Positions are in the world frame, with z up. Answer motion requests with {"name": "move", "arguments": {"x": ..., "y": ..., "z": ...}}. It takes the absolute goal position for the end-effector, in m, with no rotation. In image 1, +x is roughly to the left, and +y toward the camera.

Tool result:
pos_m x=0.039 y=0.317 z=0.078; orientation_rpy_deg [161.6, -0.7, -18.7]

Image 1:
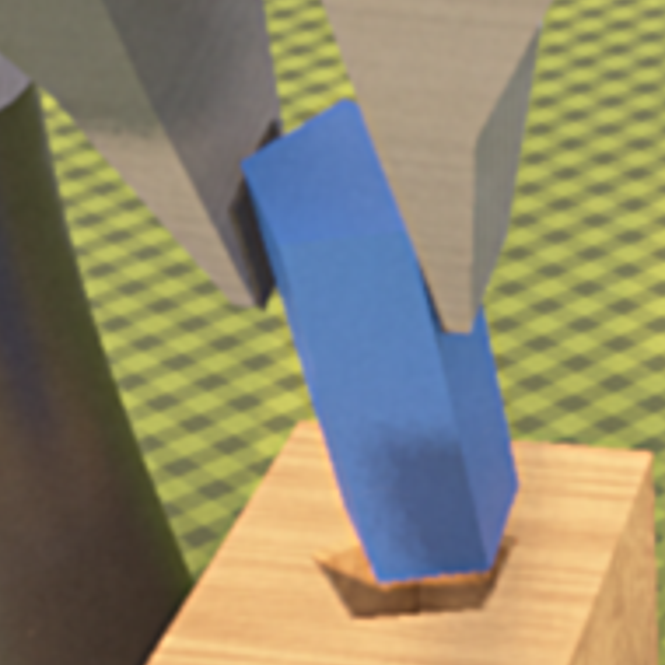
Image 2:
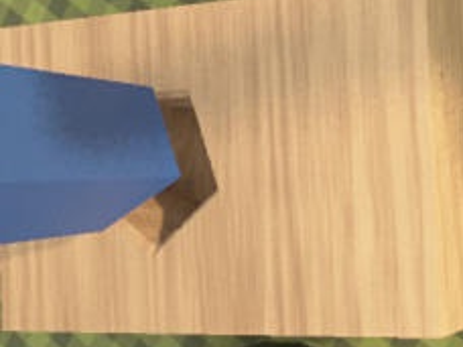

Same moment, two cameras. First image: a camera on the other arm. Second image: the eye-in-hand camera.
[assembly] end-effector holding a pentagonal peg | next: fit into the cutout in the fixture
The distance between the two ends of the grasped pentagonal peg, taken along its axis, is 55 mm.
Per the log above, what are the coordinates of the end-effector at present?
x=0.039 y=0.317 z=0.078
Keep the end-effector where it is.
{"name": "move", "arguments": {"x": 0.039, "y": 0.317, "z": 0.078}}
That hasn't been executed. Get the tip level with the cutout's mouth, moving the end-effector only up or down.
{"name": "move", "arguments": {"x": 0.039, "y": 0.317, "z": 0.072}}
